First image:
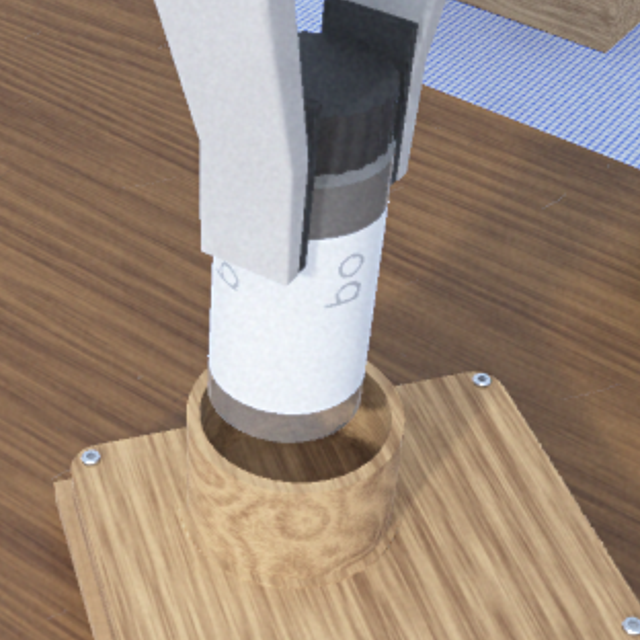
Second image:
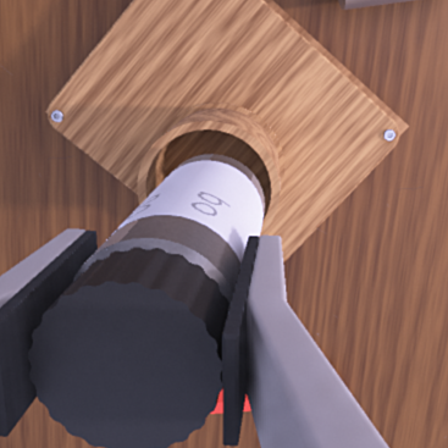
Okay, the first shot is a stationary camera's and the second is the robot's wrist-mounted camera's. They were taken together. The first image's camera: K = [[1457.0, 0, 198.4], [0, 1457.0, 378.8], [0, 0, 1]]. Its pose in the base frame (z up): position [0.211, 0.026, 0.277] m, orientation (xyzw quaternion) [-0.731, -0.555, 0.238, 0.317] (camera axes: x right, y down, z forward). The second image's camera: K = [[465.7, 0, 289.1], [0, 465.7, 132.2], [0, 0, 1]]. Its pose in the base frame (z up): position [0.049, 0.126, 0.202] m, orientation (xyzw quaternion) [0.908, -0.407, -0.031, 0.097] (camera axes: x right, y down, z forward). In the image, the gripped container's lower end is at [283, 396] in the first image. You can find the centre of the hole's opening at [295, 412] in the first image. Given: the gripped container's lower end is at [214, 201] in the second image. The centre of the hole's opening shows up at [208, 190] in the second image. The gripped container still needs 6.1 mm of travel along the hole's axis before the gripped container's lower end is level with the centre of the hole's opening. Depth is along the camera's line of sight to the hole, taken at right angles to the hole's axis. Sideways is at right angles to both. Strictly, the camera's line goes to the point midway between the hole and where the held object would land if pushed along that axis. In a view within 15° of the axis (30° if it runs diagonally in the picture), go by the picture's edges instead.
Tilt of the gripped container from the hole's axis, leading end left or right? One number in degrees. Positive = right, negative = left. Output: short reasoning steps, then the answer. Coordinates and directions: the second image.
Leading end at [214, 201]
50 mm back along its center line: [173, 279]
If it were straight, that would be at [184, 279]
The difference has a component of 9.8 px left
At about 4.52 px/mm, that's 9.8 / 4.52 = 2.2 mm
Its back end leans asin(2.2 / 50) = 3° that way, so its leading end points right
So: 3
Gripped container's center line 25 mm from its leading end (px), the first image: [291, 306]
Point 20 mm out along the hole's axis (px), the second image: [199, 212]
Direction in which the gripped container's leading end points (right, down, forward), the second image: [0.02, -0.20, 0.98]
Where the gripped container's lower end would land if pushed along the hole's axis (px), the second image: [216, 195]
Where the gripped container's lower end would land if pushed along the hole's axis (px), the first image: [282, 416]
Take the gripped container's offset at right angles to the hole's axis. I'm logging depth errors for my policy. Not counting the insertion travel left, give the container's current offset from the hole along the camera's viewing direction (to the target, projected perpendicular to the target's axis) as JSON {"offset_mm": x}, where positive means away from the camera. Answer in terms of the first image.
{"offset_mm": -1.5}
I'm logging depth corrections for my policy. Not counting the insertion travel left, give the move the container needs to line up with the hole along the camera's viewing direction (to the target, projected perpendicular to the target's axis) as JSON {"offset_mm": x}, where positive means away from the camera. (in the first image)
{"offset_mm": 1.5}
